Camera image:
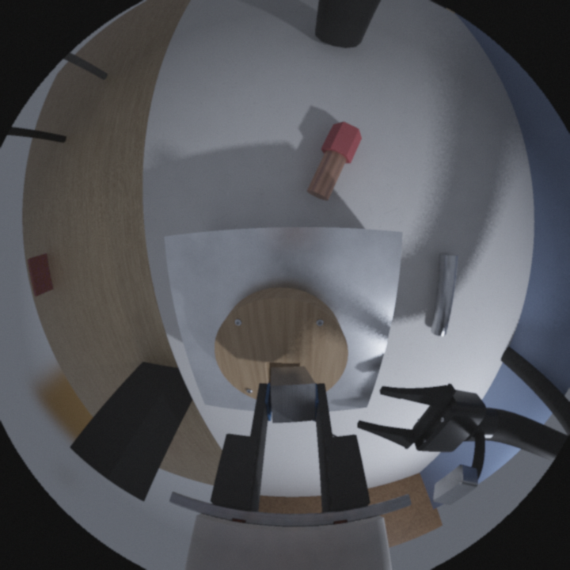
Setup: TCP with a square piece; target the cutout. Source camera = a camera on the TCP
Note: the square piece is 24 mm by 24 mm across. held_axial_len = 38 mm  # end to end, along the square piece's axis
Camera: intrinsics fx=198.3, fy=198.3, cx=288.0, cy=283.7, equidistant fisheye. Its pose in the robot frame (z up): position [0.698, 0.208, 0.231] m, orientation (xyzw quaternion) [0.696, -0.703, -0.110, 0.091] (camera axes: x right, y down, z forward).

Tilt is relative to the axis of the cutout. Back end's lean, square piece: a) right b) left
a
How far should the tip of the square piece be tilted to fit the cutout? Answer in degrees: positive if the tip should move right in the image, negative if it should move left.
+4.4°
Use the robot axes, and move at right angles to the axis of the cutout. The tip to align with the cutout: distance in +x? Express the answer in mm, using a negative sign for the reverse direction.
-5.7
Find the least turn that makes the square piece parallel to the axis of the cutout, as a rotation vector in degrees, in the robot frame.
[-6, -25, 0]
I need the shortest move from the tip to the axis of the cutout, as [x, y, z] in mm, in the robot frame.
[-5.7, 4.8, 0.0]
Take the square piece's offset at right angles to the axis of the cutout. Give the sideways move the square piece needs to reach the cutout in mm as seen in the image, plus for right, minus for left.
-4.4 mm
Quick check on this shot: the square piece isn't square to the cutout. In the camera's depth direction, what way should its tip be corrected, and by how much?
Toward the camera, 25.6°
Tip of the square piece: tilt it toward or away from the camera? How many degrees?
Toward, 25.6°
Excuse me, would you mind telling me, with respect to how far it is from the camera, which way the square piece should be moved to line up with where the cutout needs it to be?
Farther from the camera
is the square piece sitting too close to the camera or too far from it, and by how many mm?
too close to the camera, 6.0 mm
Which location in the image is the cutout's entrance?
(282, 375)
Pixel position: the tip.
(288, 382)
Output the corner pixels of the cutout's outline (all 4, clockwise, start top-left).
(266, 363), (299, 363), (298, 386), (268, 385)
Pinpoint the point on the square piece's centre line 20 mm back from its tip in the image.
(290, 392)
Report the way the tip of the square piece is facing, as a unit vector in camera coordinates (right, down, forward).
[-0.07, 0.16, 0.99]
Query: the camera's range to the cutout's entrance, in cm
16.4 cm
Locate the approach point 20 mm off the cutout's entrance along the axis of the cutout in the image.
(281, 393)
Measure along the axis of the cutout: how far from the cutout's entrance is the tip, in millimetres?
13.9 mm
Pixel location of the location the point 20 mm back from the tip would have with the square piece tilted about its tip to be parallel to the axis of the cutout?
(287, 402)
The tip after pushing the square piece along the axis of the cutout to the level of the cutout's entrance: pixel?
(288, 370)
